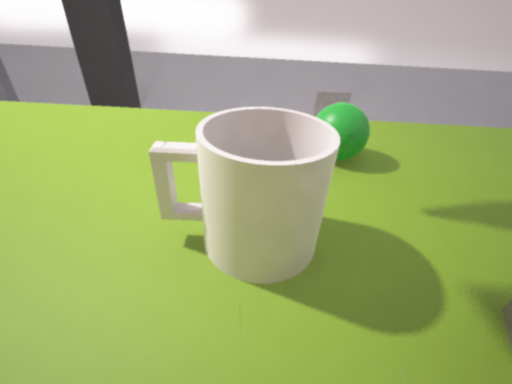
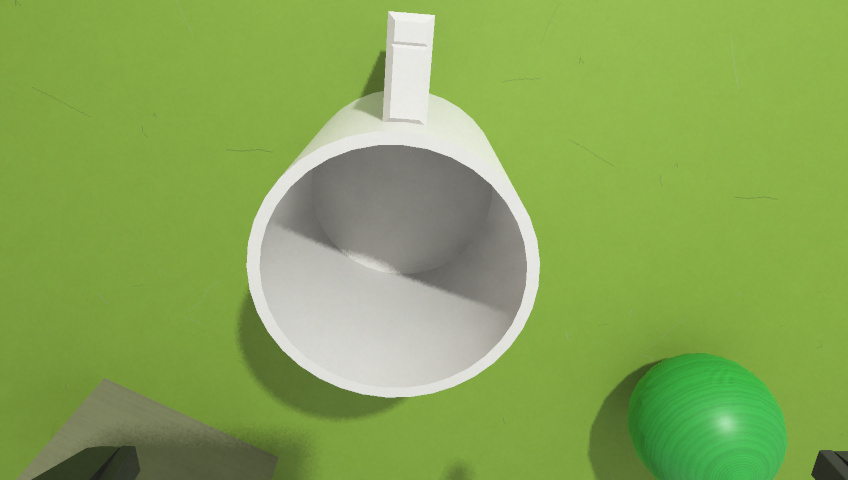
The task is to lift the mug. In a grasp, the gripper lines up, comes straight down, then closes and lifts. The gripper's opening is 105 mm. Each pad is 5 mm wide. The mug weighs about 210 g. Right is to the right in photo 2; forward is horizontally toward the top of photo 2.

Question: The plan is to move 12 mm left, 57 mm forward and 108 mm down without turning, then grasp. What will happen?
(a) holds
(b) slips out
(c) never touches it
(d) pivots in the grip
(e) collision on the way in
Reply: a

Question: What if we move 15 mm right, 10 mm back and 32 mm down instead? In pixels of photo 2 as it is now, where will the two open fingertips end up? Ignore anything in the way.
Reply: (287, 384) and (774, 387)

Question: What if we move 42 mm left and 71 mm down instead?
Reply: (101, 268) and (491, 272)

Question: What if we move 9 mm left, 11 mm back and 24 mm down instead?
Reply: (161, 414) and (680, 418)

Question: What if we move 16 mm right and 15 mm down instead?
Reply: (268, 394) and (847, 399)
